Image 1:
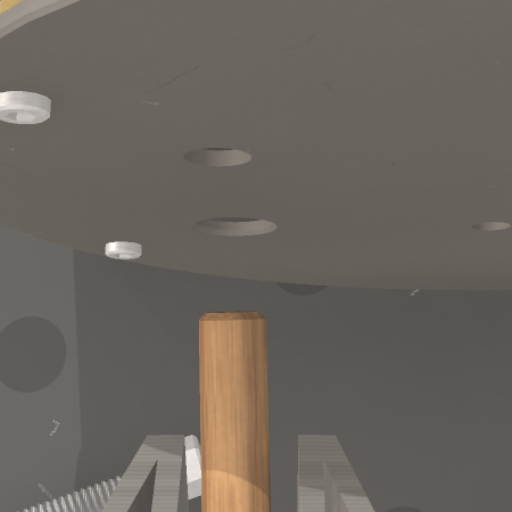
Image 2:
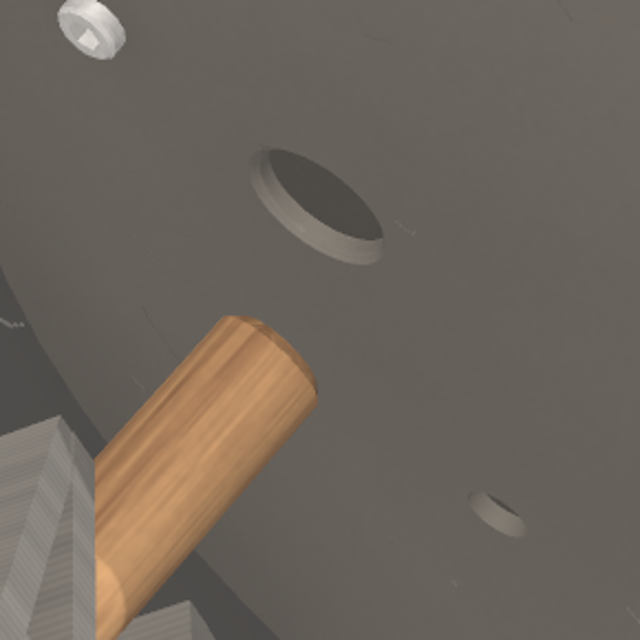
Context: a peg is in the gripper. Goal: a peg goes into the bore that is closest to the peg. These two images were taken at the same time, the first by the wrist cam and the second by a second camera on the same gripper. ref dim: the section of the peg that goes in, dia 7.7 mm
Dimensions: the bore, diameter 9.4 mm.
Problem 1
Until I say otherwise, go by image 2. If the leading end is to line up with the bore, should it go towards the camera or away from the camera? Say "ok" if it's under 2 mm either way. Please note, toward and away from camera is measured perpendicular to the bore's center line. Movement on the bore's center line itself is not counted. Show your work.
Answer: Image 2: leading end at [278, 351], bore at [315, 207]
Image 1: leading end at [232, 311], bore at [233, 226]
Let g be the gap along the axis, d the offset away from image 2's camera, and s the offset to the right in image 2
s ≈ 3.4 mm
In image 2 it looks 8.3 mm out along the axis: 0.9 g + 0.44 d - 0.01 s = 8.3
In image 1 it looks 0.0 mm across the axis (right is positive): 0.73 d + 0.69 s = 0.0
Solving: g = 10.8 mm, d = -3.2 mm
Answer: Away
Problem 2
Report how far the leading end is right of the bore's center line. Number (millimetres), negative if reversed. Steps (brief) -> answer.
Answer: Leading end at [278, 351], bore at [315, 207]
Gap along the axis ≈ 11.0 mm
Pushed straight in, it lands at [372, 221]
Its miss has a component of 53.9 px right
Scale that way ≈ 15.82 px/mm
Offset = 53.9 / 15.82 = 3.4 mm
Answer: 3.4
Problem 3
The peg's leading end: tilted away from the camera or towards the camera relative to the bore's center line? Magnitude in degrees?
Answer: Towards, 8°
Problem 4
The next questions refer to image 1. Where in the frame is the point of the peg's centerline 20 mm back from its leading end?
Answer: [235, 494]
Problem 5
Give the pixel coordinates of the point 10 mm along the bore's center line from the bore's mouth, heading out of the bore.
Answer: [232, 309]
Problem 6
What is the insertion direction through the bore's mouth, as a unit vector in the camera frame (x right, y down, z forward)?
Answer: [0.00, -0.94, 0.34]
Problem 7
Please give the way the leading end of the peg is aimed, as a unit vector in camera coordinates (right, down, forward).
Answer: [-0.03, -0.98, 0.19]
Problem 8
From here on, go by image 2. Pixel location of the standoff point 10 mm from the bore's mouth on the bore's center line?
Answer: [230, 322]
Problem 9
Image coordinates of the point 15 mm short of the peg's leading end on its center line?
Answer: [113, 539]
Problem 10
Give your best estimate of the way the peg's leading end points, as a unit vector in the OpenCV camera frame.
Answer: [0.67, -0.63, 0.38]
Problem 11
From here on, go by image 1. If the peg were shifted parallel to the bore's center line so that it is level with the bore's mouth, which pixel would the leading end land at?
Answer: [233, 218]
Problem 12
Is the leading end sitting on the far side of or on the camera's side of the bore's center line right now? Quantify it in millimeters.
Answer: Camera's side, 4.7 mm
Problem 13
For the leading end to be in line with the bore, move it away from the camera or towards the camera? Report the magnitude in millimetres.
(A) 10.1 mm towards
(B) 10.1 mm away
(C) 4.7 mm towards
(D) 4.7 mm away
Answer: D
